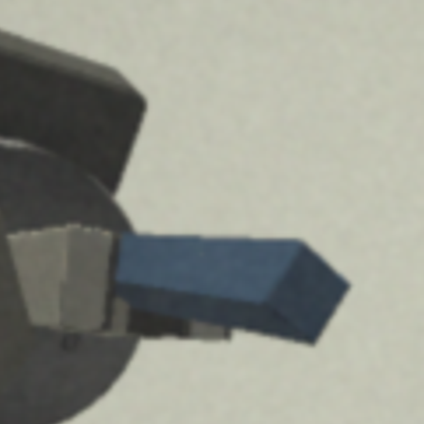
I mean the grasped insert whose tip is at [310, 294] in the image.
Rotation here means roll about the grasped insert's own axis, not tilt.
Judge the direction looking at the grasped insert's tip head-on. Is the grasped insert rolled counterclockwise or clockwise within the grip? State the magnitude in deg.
28° clockwise
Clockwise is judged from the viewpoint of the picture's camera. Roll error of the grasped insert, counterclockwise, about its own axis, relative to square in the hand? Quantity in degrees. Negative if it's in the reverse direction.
-28
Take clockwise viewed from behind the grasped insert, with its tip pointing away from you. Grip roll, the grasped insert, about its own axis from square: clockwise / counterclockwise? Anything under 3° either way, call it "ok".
Counterclockwise
